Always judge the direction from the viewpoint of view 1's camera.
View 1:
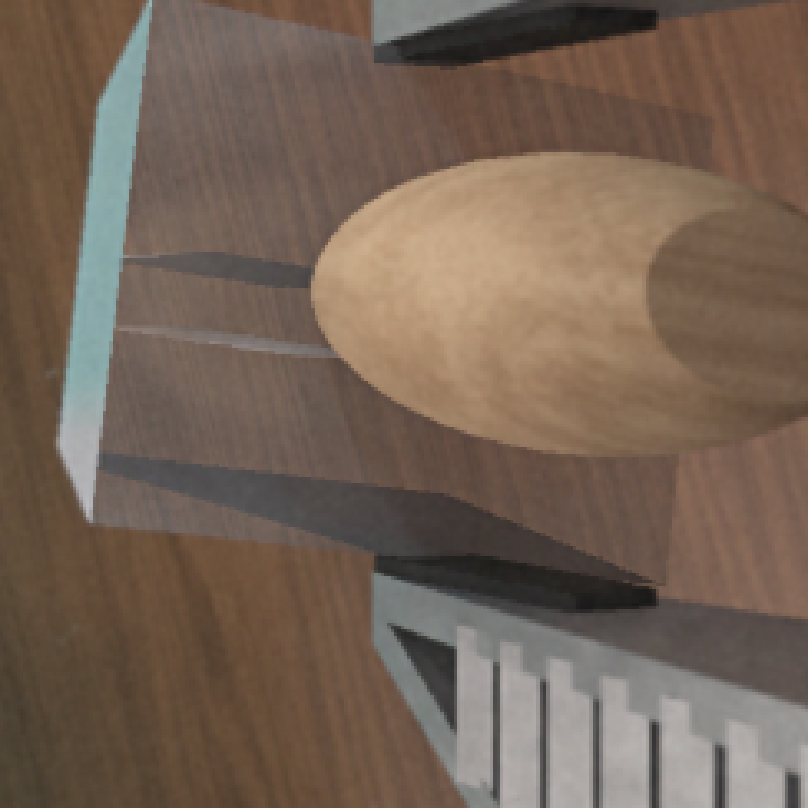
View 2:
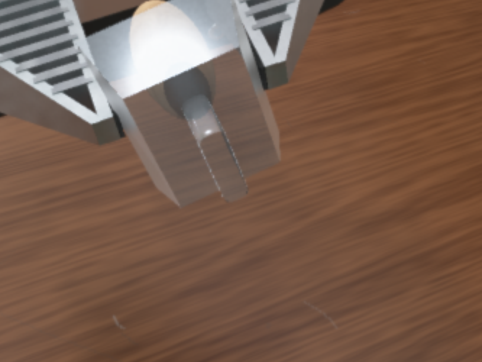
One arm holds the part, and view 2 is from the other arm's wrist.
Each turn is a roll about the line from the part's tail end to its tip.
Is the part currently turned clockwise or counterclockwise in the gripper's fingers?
clockwise
